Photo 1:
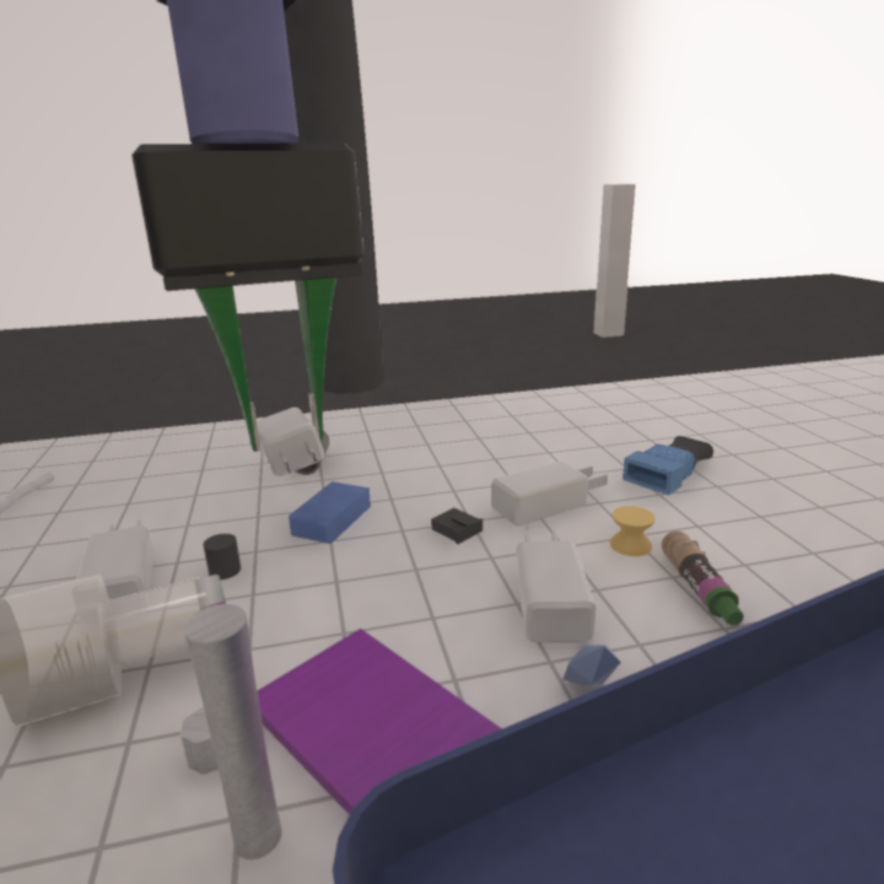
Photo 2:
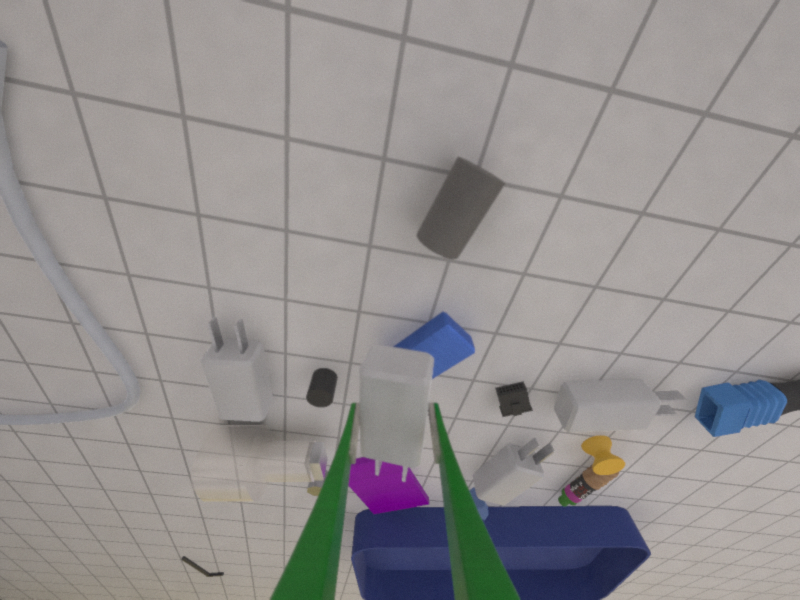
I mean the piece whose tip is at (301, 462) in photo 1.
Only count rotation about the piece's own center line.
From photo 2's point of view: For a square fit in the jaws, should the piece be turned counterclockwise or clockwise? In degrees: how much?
Counterclockwise, 12 deg

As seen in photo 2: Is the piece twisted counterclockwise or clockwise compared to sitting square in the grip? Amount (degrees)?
Clockwise, 12 deg
